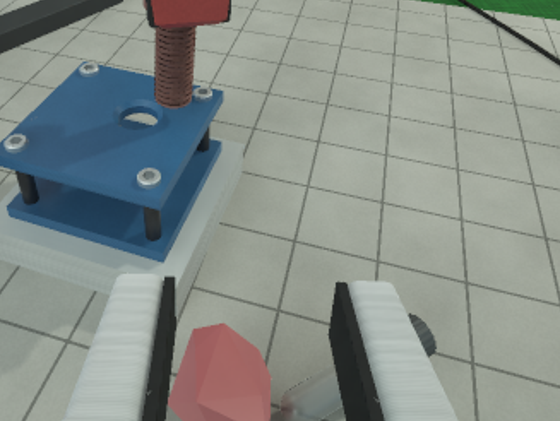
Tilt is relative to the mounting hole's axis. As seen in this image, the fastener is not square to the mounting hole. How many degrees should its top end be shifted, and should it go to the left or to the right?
3 degrees, to the left
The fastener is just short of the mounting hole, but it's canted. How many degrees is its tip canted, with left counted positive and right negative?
+3°
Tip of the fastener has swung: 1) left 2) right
1
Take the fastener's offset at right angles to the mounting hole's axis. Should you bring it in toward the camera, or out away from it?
Out away from it
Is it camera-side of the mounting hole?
Yes.
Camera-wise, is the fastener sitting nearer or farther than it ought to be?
nearer
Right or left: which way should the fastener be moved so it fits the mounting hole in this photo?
left
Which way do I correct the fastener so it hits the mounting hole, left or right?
left
